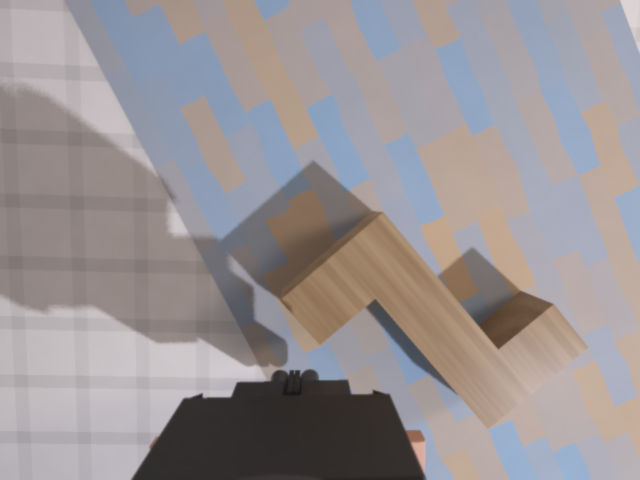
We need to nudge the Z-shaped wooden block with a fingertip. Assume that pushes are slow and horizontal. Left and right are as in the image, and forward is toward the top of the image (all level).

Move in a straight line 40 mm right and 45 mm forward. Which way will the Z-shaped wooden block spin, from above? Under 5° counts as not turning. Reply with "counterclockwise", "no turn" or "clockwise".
clockwise
